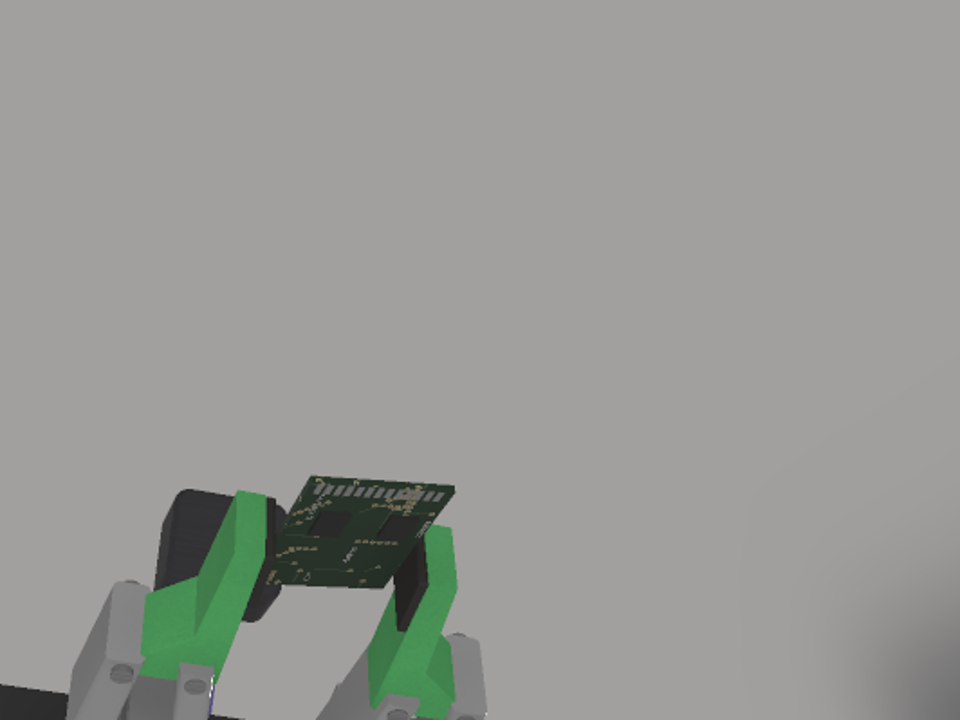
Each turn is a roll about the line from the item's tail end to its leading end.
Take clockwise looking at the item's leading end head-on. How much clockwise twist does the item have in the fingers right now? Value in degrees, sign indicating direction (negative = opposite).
-9
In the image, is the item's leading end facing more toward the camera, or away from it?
toward
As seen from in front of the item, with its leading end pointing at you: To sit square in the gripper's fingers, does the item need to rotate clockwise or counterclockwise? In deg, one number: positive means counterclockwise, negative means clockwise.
-9
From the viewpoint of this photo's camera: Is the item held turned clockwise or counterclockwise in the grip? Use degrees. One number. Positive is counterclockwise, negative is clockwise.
9
